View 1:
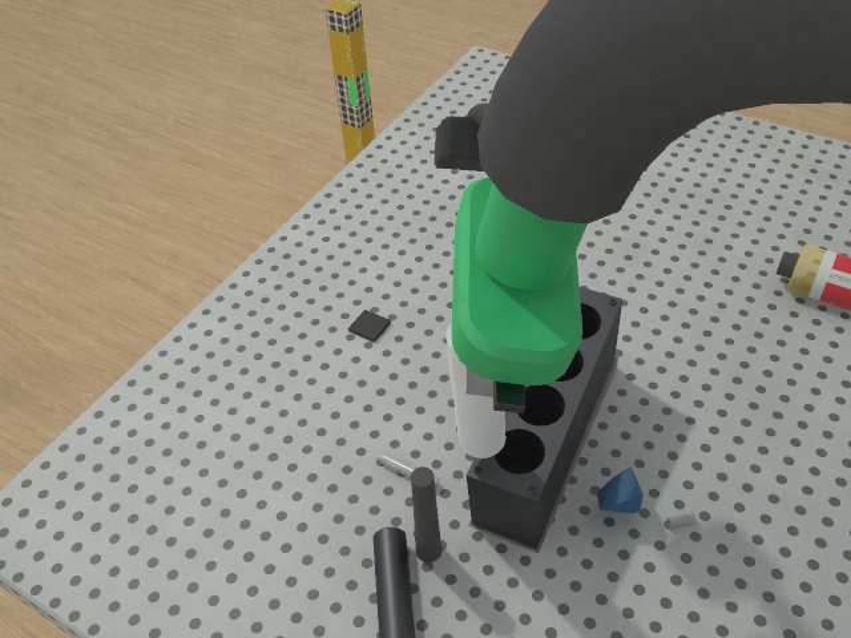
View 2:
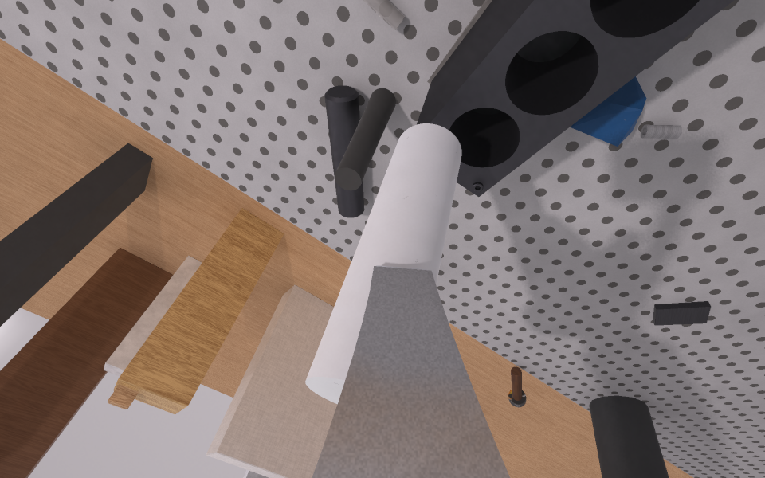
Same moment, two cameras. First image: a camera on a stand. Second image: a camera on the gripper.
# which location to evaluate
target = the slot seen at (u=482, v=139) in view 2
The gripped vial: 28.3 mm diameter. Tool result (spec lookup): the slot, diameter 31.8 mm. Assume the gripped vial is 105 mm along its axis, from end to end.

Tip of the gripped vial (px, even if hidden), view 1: (482, 438)
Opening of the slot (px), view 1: (519, 451)
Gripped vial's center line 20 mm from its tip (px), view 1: (480, 421)
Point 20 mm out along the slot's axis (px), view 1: (519, 434)
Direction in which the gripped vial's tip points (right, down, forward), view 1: [0.09, 0.61, 0.79]
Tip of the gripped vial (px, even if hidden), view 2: (429, 151)
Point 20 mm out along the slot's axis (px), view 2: (478, 167)
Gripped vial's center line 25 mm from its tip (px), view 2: (417, 189)
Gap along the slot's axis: 17.2 mm
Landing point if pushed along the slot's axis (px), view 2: (435, 128)
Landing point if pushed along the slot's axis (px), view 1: (483, 452)
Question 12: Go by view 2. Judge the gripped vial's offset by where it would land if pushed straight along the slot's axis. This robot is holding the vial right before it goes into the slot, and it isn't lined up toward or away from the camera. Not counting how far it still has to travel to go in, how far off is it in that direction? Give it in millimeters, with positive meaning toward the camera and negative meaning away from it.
+1.8 mm
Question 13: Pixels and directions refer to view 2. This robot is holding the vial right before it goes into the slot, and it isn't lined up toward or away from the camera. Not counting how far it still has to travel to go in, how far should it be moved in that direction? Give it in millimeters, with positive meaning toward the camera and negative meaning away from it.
-1.8 mm
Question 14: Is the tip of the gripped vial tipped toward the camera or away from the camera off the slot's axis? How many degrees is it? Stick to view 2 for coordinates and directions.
0°
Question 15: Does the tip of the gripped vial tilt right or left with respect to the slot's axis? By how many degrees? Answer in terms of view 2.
0°
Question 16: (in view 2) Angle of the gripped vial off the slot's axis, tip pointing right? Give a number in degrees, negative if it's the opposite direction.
0
